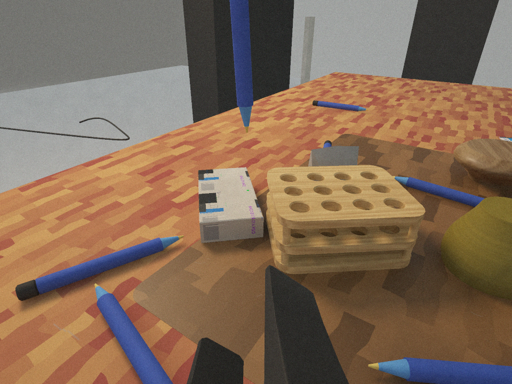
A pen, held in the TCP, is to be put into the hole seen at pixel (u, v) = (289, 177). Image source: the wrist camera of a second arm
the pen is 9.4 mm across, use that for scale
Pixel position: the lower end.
(247, 132)

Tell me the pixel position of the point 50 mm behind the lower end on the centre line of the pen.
(241, 41)

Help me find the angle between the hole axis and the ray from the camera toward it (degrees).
64°

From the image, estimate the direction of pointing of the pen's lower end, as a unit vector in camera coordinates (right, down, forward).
[0.04, 0.88, 0.48]

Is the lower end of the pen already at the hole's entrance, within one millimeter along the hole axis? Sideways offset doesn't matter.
no

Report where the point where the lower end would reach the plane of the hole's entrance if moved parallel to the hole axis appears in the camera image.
(247, 191)

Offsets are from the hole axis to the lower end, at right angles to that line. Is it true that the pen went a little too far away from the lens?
No

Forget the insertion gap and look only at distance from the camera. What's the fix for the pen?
Move it away from the camera.

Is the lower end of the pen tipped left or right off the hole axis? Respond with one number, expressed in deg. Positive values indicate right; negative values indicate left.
3

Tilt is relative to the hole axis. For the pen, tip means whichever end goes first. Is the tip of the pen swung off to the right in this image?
Yes.

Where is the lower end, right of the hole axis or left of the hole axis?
left

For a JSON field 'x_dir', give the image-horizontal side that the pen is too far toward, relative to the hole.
left

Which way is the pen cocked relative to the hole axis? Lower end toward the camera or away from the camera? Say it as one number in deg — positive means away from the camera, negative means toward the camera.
0
